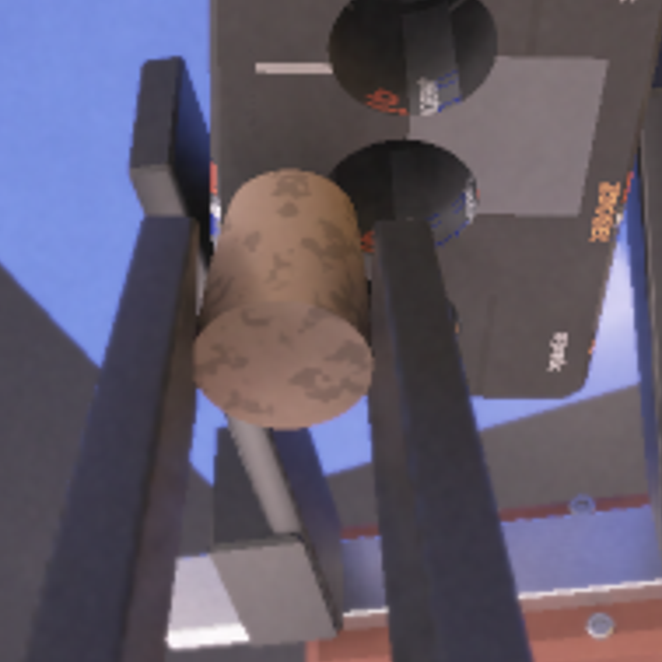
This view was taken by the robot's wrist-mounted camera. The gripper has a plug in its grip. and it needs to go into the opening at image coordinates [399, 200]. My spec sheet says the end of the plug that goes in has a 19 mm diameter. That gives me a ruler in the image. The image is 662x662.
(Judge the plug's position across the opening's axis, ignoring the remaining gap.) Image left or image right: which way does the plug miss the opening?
Image left
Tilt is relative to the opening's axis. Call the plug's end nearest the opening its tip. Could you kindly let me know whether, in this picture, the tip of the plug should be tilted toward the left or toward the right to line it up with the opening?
The tip should be tilted toward the left.
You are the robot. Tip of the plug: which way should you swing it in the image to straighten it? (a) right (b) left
b
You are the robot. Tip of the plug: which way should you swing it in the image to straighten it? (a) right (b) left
b
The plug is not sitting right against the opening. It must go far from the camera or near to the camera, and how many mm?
Far from the camera, by 1 mm.
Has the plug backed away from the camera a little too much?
No
